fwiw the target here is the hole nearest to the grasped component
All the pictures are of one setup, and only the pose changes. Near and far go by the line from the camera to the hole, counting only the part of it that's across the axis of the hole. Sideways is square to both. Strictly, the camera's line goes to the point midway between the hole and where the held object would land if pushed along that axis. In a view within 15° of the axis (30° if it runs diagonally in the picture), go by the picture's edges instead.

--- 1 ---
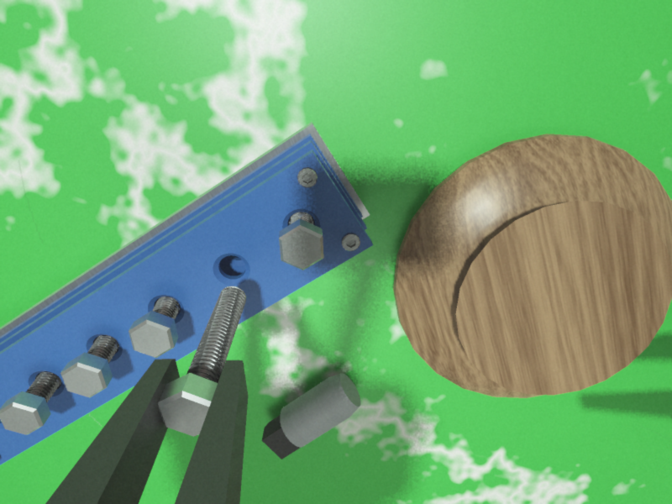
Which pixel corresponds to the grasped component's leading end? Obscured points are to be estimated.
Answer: (233, 296)

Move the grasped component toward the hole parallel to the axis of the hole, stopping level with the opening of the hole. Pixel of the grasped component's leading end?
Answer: (240, 271)

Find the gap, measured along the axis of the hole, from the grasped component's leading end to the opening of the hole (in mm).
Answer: 16 mm

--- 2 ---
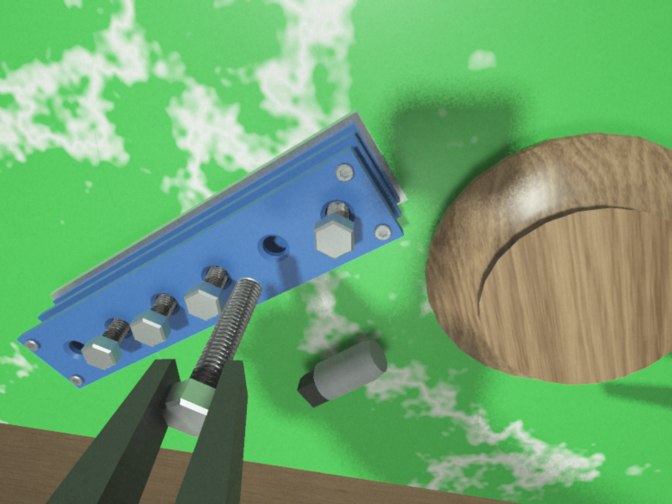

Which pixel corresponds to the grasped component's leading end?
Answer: (249, 286)

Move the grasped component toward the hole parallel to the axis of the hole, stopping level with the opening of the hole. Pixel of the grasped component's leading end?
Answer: (271, 229)

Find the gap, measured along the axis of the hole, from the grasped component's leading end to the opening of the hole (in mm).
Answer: 34 mm
